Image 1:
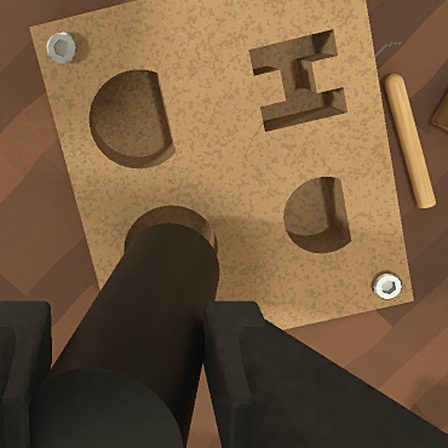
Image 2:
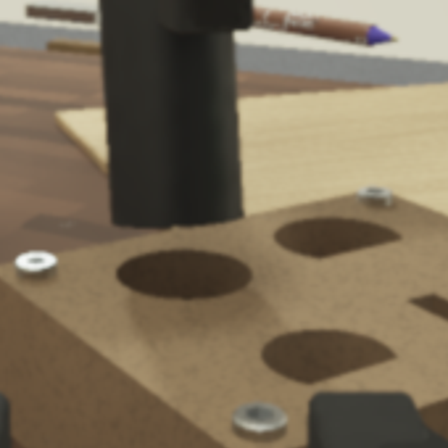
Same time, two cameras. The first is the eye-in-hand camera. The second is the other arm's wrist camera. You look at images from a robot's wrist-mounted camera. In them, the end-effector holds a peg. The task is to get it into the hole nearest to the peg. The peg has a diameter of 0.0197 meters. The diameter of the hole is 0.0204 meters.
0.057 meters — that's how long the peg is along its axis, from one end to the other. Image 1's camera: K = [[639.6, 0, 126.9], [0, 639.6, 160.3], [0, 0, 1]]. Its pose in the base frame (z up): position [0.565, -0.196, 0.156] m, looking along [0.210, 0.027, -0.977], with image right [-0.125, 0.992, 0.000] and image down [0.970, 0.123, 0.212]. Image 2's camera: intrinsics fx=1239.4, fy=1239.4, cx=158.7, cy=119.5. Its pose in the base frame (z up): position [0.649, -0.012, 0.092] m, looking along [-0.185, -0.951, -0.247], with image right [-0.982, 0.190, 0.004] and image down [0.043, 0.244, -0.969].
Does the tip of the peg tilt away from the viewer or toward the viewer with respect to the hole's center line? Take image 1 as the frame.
Away

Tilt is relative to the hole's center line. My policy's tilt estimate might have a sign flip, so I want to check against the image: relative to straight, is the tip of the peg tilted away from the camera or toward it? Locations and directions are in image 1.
The tip is tilted away from the camera.

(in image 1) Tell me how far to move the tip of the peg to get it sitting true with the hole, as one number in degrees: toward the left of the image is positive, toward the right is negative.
12°

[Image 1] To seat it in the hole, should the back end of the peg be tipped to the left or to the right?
right

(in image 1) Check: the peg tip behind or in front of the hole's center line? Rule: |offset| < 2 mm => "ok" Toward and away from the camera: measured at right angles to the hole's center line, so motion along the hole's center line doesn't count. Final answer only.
ok
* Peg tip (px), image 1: [171, 269]
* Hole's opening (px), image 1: [170, 250]
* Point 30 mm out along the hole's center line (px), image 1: [182, 311]
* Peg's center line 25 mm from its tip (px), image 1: [149, 323]
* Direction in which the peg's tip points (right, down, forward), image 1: [0.21, -0.20, 0.96]
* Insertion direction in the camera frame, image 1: [0.00, -0.21, 0.98]
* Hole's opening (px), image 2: [184, 273]
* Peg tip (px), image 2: [177, 219]
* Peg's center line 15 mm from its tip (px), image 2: [172, 117]
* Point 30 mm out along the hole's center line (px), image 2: [186, 75]
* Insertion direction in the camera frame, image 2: [0.00, 0.97, 0.25]
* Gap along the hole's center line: 8 mm
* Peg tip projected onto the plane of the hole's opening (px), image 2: [177, 272]
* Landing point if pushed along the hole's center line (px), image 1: [168, 254]

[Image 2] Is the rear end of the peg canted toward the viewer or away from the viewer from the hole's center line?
Away
